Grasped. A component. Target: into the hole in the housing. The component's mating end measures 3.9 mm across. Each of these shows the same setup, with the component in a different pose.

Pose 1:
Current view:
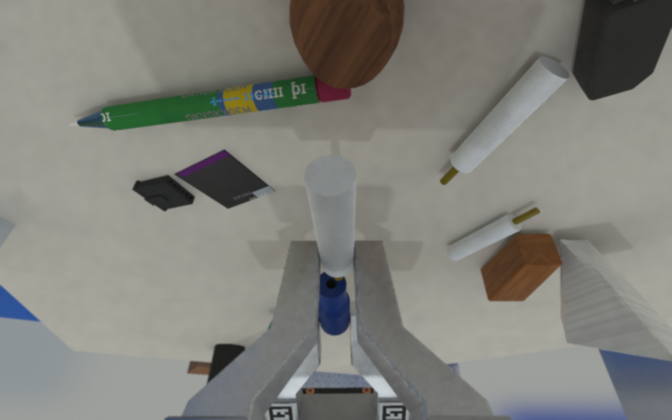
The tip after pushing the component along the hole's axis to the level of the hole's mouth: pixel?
[338, 280]
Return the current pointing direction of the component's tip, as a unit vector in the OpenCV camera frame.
[0.04, 0.53, 0.85]

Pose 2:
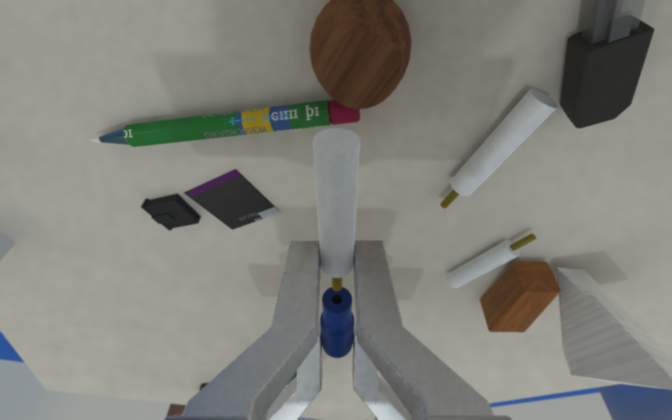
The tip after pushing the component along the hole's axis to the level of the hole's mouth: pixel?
[337, 299]
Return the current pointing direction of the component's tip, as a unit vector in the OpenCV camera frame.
[0.00, 0.72, 0.69]

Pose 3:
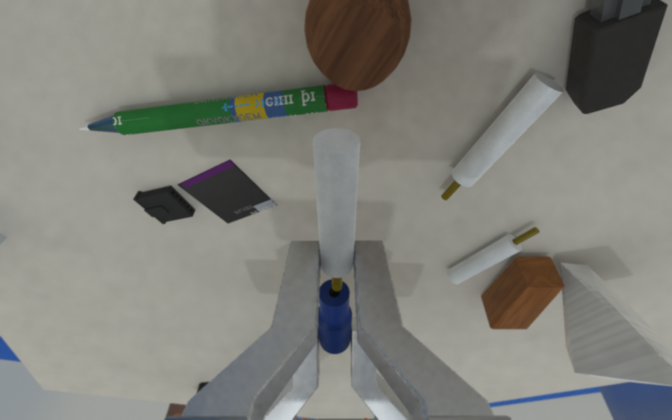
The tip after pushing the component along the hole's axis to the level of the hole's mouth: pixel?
[337, 290]
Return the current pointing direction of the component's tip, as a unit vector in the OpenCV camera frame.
[0.00, 0.72, 0.69]

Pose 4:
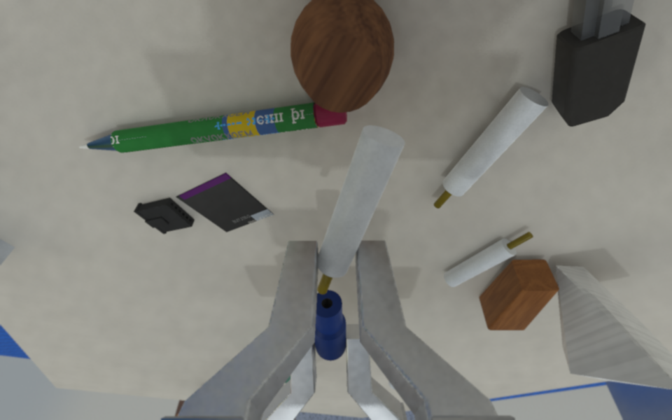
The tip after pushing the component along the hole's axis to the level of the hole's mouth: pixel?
[323, 304]
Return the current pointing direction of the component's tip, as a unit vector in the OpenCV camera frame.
[-0.27, 0.77, 0.58]
